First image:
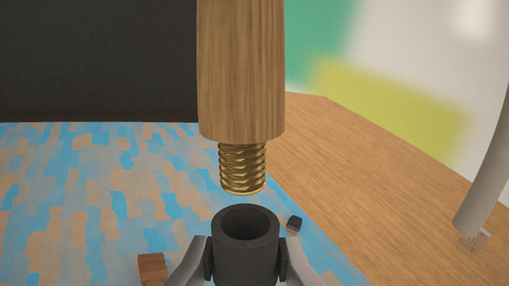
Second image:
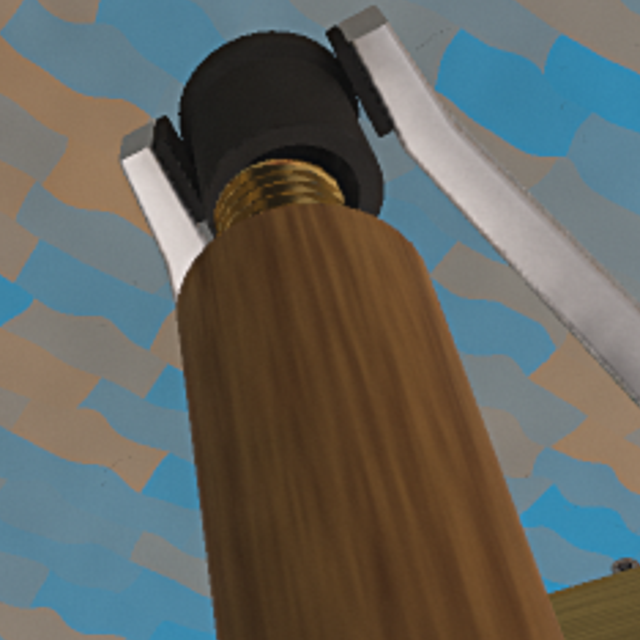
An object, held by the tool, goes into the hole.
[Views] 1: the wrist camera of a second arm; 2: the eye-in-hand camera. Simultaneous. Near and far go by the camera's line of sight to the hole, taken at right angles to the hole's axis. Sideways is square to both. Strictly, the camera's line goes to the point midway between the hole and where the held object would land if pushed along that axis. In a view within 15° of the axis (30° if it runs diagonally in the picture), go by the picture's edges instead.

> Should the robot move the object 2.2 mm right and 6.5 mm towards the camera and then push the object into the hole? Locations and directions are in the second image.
Not yet. That move goes the wrong way. Shift the object 2.2 mm right and 6.5 mm away from the camera. Then guide it straight in.
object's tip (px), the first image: [243, 184]
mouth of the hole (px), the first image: [245, 223]
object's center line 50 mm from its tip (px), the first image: [240, 31]
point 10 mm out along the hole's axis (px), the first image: [245, 199]
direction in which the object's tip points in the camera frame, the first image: [0.00, 0.92, 0.40]
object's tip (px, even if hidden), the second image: [277, 211]
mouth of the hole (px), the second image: [293, 201]
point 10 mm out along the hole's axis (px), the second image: [306, 241]
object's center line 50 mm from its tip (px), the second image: [350, 513]
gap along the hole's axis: 11.7 mm
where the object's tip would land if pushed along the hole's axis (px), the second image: [264, 166]
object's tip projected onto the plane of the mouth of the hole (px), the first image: [243, 210]
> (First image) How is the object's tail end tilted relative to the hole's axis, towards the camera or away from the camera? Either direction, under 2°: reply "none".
none
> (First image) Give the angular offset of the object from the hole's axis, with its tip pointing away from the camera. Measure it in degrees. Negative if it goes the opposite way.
-1
